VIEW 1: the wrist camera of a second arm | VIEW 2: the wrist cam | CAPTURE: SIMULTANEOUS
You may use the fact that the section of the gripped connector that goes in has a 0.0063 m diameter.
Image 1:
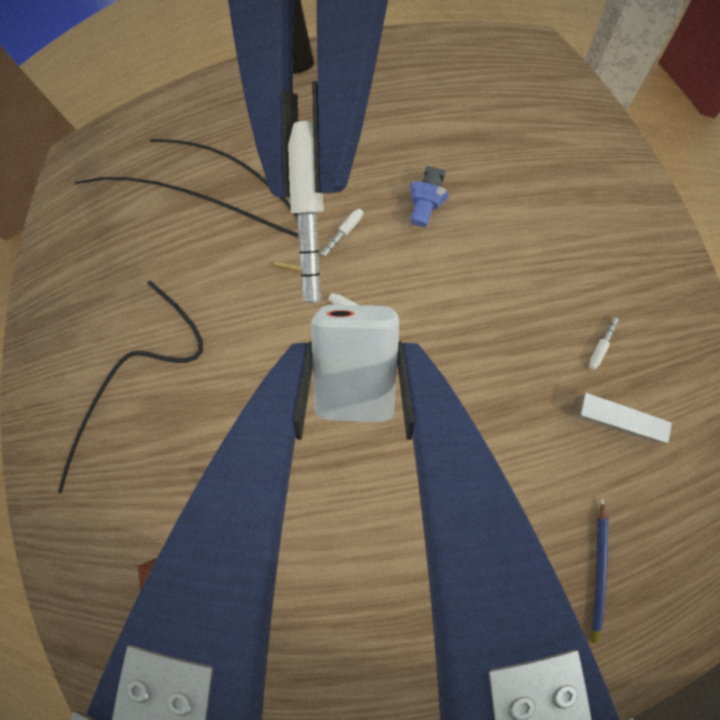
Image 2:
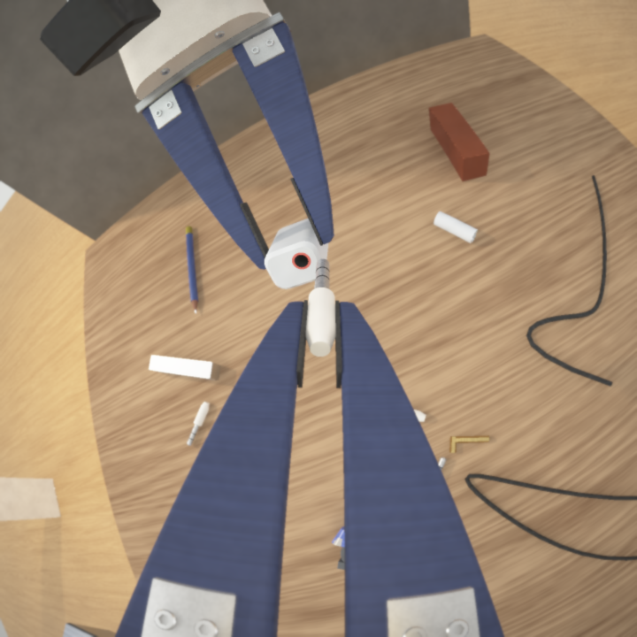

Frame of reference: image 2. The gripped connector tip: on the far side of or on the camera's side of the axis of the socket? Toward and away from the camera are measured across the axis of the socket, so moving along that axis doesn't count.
Camera's side
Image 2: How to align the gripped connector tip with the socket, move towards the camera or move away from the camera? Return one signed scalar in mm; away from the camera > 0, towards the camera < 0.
2.3
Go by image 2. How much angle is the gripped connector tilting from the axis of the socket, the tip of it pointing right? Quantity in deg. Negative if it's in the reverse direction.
-3
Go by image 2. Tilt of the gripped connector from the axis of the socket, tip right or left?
Left
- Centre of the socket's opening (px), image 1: [340, 313]
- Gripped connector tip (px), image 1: [312, 301]
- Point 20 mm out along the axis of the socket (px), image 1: [340, 252]
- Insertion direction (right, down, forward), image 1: [-0.01, 0.92, 0.38]
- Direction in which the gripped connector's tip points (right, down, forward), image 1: [0.03, 0.93, 0.36]
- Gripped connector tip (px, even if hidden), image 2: [322, 263]
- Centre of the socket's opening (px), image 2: [301, 261]
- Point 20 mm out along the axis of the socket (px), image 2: [296, 281]
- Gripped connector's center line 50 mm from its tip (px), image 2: [320, 330]
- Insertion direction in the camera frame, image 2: [0.07, -0.60, 0.80]
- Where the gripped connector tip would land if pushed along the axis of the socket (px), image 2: [323, 260]
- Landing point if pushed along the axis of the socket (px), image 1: [312, 310]
